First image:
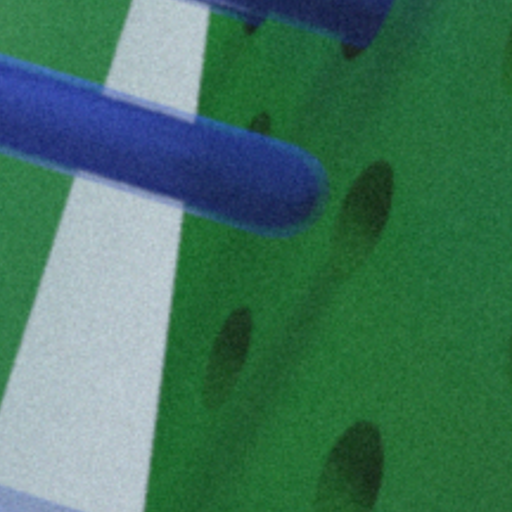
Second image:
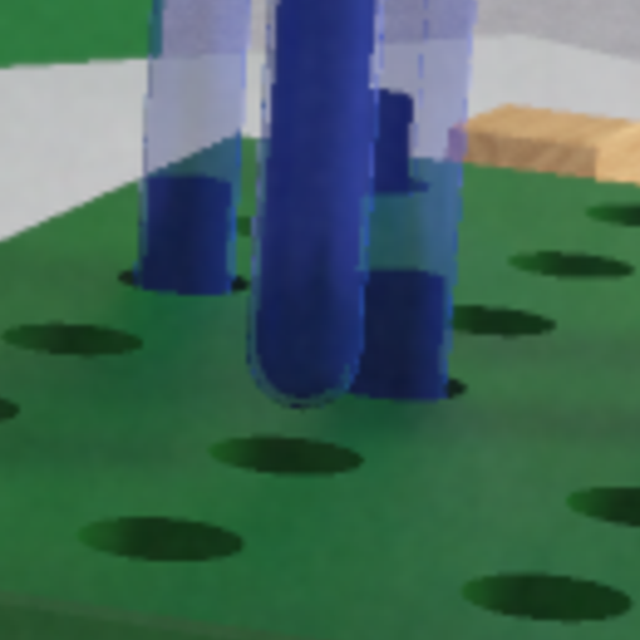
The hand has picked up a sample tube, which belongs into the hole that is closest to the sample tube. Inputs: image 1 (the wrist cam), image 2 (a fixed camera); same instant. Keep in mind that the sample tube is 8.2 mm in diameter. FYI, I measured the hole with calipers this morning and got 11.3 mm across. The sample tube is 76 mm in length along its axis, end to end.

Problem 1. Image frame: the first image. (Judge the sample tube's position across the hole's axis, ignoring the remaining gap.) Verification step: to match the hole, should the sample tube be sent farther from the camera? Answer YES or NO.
YES
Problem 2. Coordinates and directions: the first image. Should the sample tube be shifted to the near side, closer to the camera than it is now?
No
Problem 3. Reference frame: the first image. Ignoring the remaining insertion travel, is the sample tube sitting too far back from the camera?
No.
